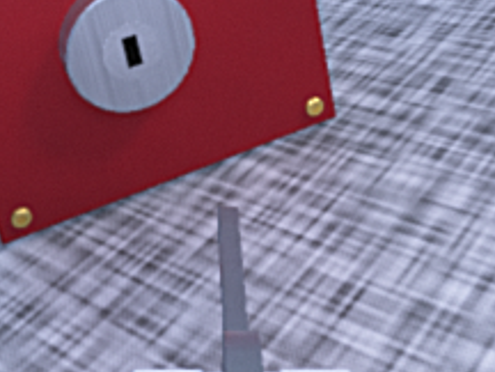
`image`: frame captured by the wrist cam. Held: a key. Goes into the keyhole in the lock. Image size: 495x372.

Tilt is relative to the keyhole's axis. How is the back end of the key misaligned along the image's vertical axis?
Tilted down

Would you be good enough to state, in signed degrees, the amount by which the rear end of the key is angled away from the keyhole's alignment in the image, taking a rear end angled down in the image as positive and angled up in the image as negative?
+4°

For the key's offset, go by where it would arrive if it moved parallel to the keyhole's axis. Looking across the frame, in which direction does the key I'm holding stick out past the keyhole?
To the left.

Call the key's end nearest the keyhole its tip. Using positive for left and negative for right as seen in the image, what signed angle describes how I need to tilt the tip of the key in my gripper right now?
19°

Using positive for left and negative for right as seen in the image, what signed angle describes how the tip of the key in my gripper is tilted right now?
-19°

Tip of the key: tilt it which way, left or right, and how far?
19° to the left

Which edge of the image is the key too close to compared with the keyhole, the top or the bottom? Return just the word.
bottom

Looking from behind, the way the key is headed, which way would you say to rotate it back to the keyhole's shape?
Counterclockwise.
